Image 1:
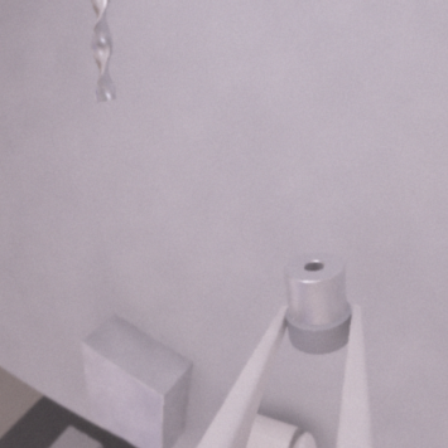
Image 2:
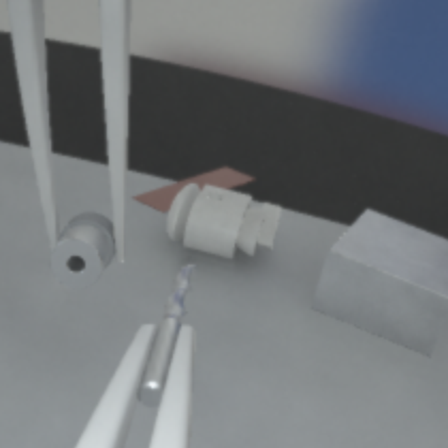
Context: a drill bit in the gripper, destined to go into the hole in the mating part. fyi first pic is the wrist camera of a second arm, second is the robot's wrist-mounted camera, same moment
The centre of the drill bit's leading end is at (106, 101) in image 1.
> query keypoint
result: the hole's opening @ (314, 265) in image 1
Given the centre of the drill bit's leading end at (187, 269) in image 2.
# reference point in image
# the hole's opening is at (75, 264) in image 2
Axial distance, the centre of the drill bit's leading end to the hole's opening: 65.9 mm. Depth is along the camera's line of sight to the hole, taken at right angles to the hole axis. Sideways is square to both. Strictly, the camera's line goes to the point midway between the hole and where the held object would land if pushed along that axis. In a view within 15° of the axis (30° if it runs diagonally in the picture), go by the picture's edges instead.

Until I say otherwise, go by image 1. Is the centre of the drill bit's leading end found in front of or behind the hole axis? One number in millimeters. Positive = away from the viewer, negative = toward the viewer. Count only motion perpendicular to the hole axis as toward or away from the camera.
-3.0
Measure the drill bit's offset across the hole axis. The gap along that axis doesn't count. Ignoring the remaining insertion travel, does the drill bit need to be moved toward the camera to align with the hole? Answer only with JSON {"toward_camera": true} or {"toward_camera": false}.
{"toward_camera": false}
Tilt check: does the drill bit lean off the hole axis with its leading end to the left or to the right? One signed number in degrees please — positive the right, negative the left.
-2
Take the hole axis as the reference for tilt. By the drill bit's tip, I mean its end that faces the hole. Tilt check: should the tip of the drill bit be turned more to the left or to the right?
right
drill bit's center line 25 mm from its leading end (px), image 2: (176, 307)
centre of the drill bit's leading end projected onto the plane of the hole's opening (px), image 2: (201, 203)
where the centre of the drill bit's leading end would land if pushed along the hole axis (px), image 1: (155, 305)
